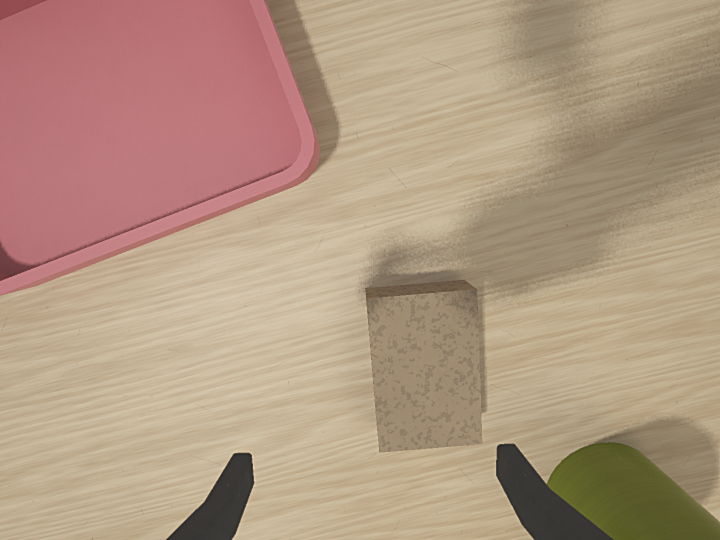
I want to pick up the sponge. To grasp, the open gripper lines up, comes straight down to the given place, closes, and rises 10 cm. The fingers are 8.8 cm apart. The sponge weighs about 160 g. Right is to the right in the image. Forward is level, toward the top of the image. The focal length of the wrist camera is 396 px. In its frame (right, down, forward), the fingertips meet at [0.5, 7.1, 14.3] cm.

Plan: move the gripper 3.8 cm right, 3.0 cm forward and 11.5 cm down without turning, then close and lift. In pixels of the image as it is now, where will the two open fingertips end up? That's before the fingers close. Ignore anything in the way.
[356, 305] and [494, 301]

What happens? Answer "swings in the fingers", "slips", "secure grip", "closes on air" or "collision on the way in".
secure grip
